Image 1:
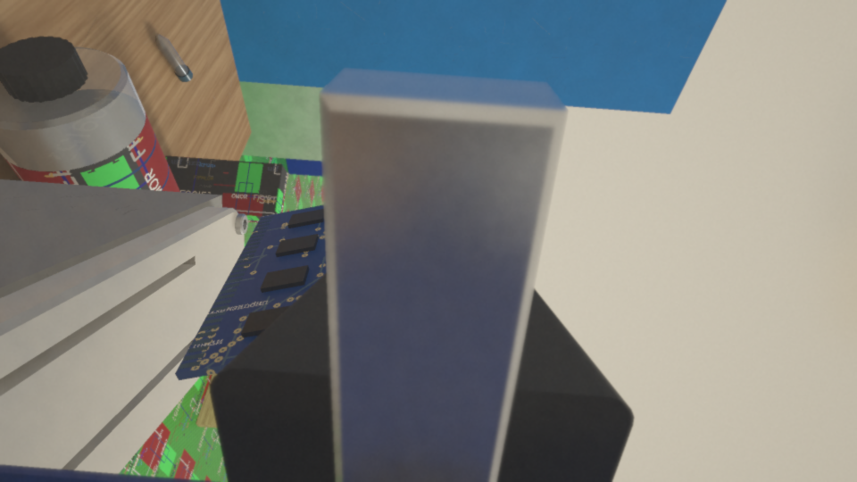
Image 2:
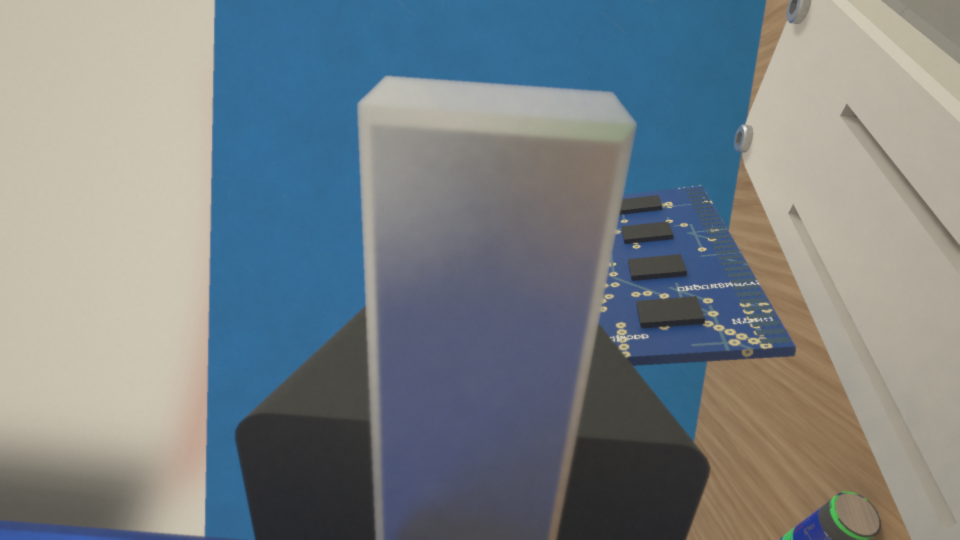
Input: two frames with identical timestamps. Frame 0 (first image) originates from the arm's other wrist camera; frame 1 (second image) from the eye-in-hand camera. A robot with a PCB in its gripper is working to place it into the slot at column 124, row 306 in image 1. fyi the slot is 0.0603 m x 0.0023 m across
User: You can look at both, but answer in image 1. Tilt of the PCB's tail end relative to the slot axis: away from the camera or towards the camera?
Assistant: towards
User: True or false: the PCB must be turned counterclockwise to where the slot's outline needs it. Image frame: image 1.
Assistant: False
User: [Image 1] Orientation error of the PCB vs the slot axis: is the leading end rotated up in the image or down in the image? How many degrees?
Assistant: 14 degrees down
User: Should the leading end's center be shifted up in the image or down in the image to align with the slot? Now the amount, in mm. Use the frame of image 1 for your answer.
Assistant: 7 mm down
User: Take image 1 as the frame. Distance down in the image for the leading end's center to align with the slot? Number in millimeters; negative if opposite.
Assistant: 7
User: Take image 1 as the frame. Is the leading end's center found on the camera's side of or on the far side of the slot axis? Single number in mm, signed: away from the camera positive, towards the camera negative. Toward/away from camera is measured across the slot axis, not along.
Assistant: 15
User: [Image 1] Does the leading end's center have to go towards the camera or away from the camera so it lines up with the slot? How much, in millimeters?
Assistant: 15 mm towards
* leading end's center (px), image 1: (228, 279)
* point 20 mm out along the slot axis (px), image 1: (232, 313)
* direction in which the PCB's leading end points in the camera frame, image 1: [-0.98, 0.18, 0.05]
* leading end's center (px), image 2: (737, 249)
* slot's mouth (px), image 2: (850, 327)
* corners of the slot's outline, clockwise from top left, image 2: (793, 204), (955, 520), (943, 528), (788, 214)
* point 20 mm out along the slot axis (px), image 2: (718, 314)
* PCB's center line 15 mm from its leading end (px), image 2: (648, 257)
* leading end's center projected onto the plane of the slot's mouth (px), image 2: (812, 256)
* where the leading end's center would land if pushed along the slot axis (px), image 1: (168, 275)
